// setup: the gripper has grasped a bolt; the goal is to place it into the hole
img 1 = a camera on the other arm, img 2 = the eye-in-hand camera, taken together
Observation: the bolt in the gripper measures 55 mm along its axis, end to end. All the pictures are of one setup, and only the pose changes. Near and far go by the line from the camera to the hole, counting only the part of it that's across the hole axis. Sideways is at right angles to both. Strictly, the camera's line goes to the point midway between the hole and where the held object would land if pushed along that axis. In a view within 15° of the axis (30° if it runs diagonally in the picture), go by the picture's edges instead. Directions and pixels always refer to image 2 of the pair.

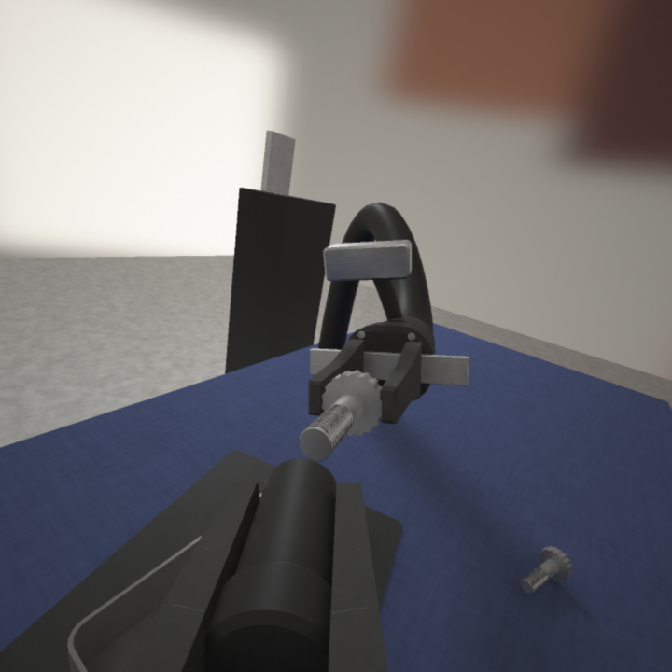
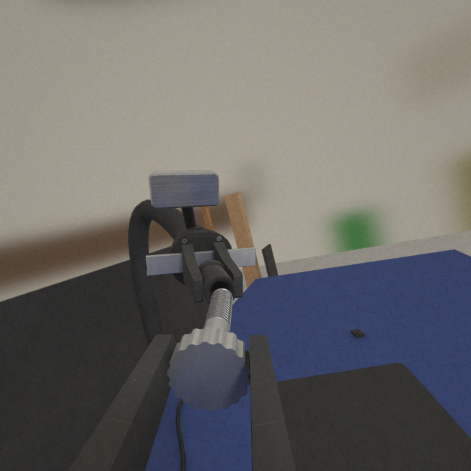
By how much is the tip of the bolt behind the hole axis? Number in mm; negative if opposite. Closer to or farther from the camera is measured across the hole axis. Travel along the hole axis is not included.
-3.8
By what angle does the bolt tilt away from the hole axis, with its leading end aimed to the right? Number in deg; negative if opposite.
18
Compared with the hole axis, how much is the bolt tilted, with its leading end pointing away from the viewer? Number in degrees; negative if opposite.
-1
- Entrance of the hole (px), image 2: x=220, y=292
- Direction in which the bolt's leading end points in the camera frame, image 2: [0.03, -0.26, 0.96]
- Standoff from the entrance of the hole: 18.5 mm

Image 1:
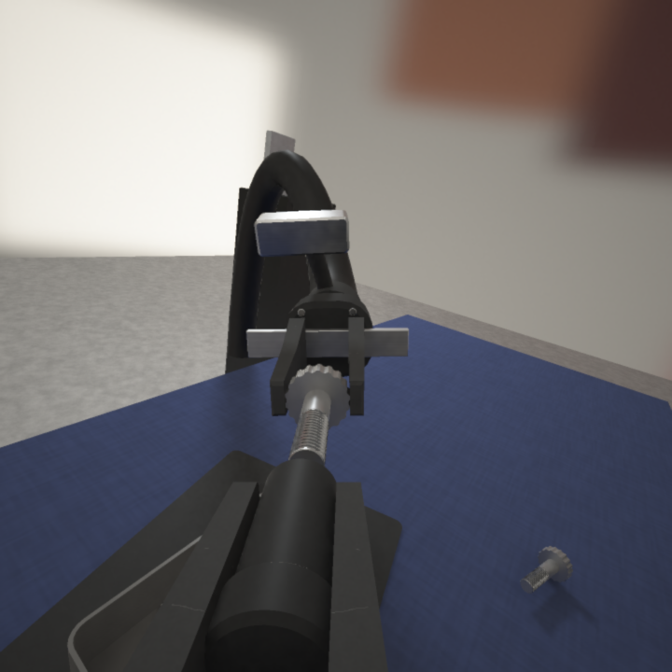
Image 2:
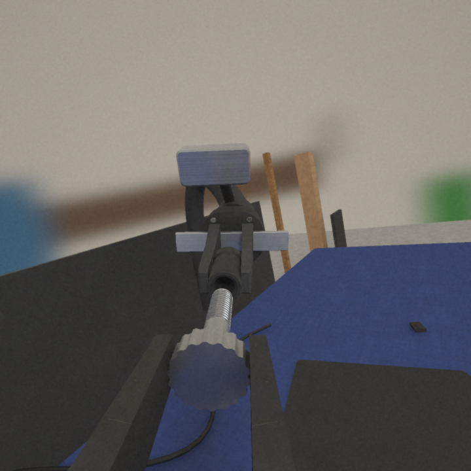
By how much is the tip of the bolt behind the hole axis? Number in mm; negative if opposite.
0.0
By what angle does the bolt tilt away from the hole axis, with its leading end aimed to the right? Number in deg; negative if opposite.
0
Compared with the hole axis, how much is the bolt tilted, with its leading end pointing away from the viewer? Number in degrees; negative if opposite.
0
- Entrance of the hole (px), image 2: x=223, y=287
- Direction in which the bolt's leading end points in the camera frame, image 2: [0.03, -0.26, 0.96]
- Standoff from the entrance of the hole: 11.8 mm

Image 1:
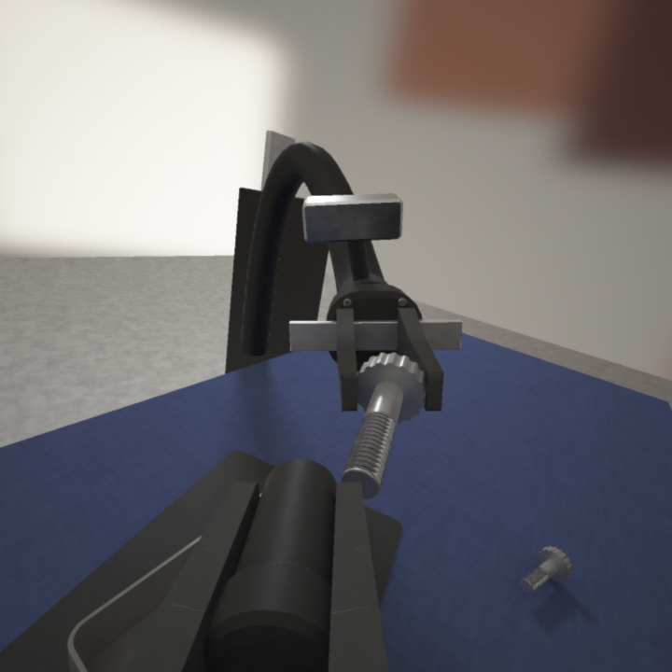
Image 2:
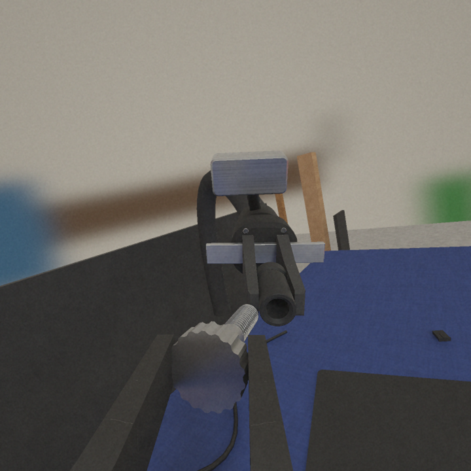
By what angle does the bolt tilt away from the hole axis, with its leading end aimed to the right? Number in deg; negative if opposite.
15
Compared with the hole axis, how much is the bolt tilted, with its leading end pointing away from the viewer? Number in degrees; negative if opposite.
13
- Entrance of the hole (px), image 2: x=278, y=310
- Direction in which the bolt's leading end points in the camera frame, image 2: [0.31, -0.06, 0.95]
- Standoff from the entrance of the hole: 2.9 mm

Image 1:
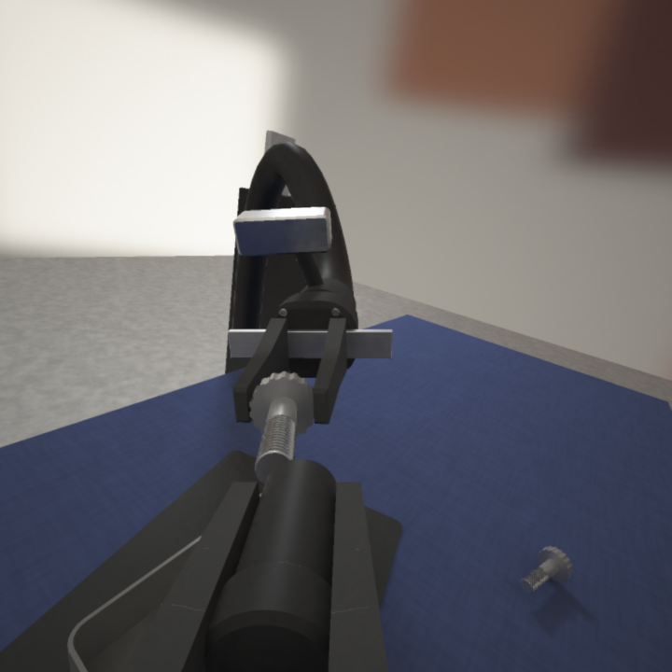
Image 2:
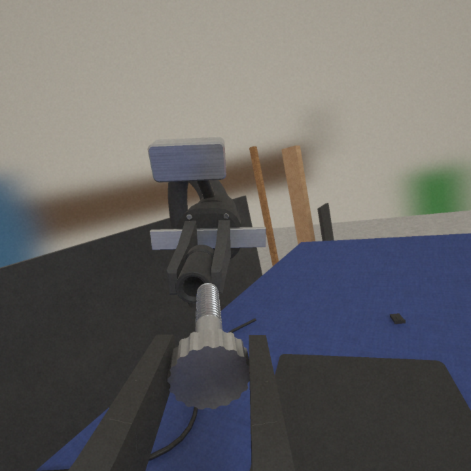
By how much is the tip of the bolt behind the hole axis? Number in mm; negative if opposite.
-4.0
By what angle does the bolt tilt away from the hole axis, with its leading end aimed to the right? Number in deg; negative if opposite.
-7
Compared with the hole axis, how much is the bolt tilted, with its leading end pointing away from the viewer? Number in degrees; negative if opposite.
-2
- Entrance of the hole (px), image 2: x=193, y=288
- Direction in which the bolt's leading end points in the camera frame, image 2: [-0.12, -0.34, 0.93]
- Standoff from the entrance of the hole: 7.5 mm
